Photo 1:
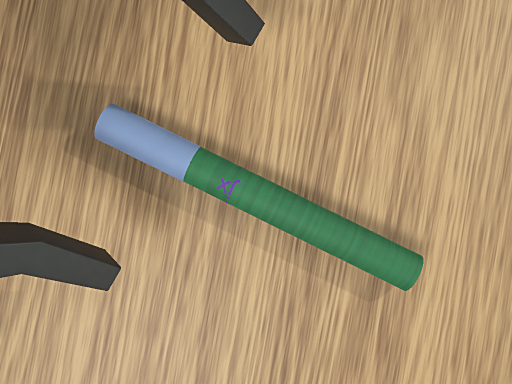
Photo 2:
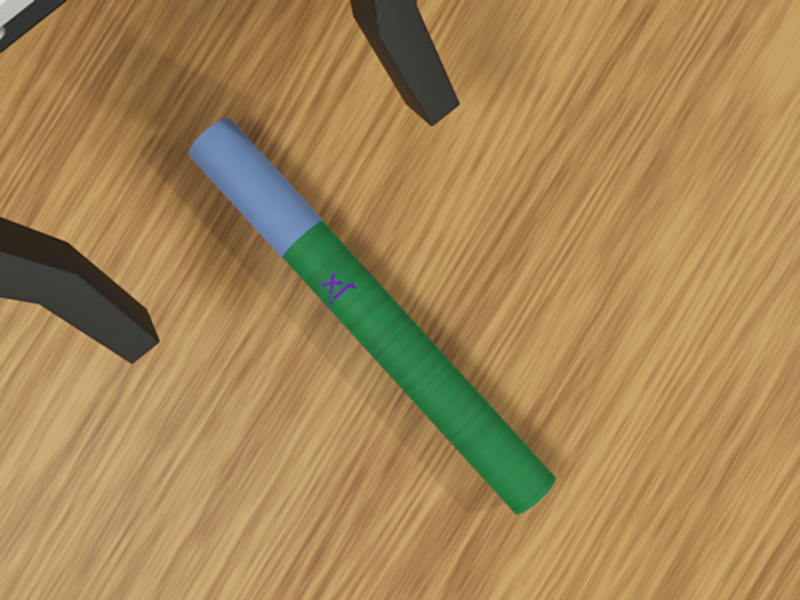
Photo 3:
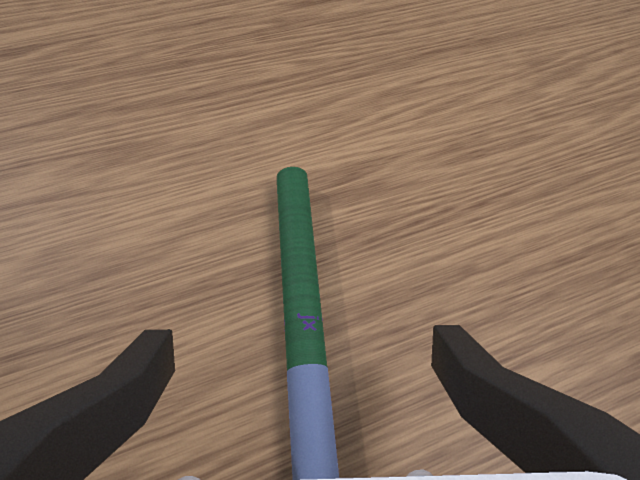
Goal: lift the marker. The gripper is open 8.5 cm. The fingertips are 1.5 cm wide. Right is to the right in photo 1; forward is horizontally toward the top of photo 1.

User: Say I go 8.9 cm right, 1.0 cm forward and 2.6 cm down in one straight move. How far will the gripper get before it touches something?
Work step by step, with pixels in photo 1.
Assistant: Path of the gripper's tip: [175, 150] to [411, 132]
Height above the table: 4.0 cm to 1.4 cm
After 7.3 cm, a finger hits the marker at [296, 225].
Answer: About 7.3 cm
